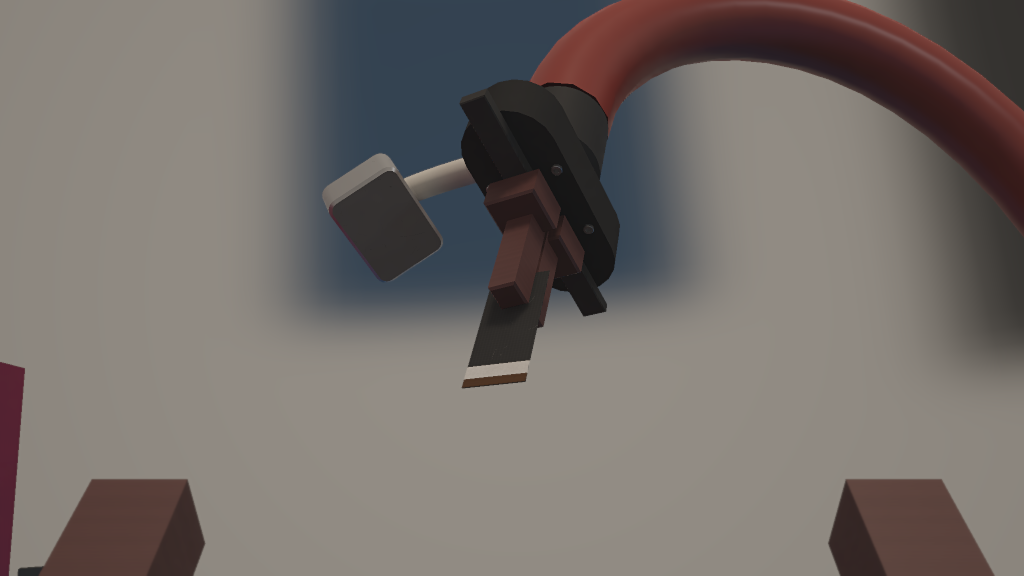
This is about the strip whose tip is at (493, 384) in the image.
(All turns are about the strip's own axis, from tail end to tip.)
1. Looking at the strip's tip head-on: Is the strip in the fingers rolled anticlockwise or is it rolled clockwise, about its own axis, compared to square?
clockwise
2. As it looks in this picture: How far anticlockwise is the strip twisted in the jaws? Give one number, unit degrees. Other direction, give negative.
-7
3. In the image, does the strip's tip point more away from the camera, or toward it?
toward
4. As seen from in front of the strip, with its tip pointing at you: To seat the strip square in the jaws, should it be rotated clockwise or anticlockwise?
anticlockwise
